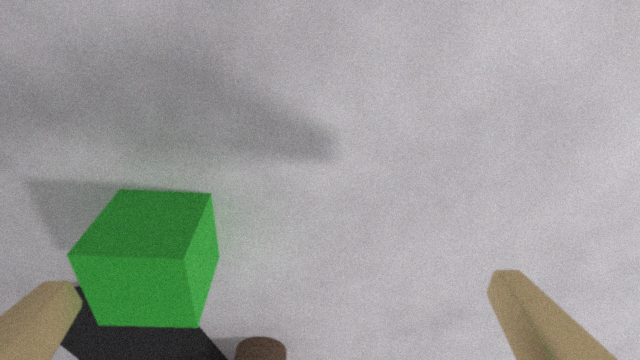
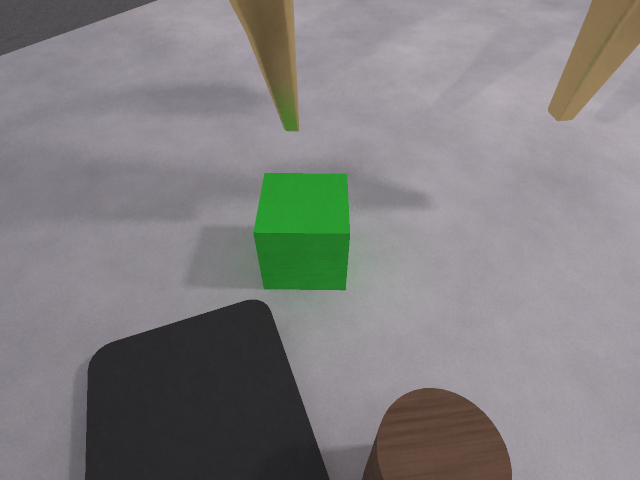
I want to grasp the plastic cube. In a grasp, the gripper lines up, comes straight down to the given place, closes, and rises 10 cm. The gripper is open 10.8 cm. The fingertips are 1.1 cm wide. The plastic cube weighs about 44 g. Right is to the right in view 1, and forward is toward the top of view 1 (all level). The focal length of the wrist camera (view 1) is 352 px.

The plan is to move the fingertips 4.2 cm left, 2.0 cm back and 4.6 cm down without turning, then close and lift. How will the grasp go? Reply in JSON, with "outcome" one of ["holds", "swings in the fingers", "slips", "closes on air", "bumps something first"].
{"outcome": "holds"}

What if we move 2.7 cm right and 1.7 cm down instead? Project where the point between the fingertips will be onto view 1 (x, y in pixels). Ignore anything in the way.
[375, 241]

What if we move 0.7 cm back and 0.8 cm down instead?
[287, 280]

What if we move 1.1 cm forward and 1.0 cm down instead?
[284, 229]
